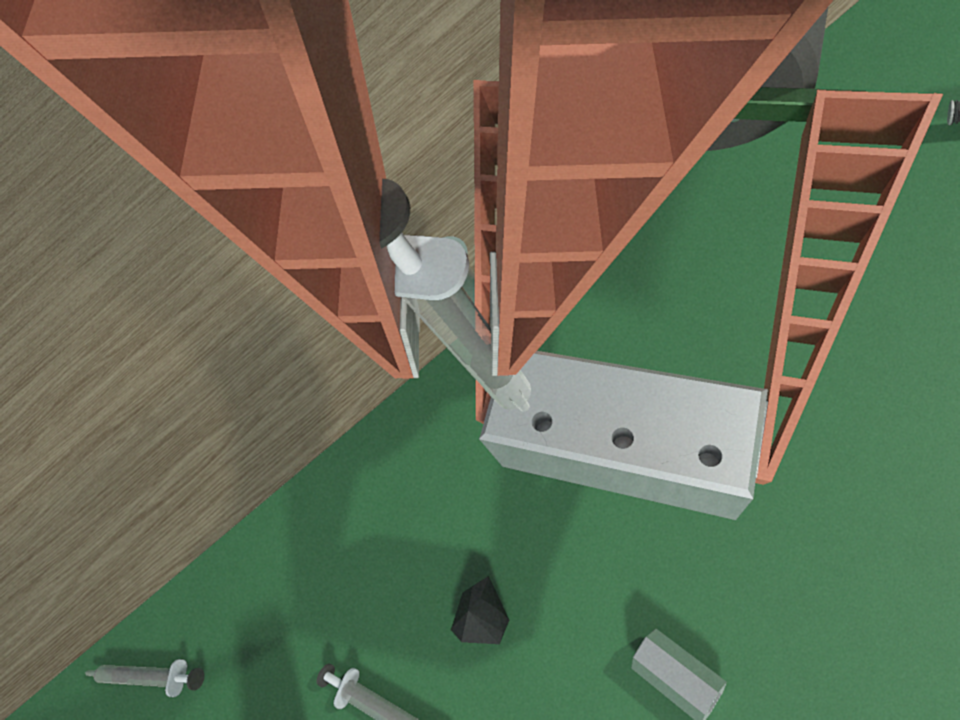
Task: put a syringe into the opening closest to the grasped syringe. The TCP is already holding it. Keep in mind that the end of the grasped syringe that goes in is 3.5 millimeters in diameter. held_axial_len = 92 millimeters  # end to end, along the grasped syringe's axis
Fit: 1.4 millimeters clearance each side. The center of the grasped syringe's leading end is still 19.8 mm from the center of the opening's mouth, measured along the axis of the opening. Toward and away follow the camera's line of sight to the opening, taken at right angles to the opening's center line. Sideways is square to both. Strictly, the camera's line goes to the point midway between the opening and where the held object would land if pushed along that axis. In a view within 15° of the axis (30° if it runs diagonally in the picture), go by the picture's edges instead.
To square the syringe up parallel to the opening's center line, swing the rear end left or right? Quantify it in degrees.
right, 4 degrees
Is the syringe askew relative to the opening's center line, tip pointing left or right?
right
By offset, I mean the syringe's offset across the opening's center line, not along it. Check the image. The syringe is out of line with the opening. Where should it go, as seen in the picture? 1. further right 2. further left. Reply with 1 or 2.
1
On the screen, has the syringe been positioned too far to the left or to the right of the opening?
It has been positioned too far to the left.
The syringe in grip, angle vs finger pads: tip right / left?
right
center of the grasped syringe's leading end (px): (524, 406)
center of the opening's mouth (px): (541, 421)
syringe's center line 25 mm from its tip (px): (498, 374)
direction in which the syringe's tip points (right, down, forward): [0.30, 0.37, 0.88]
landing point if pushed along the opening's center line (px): (535, 427)
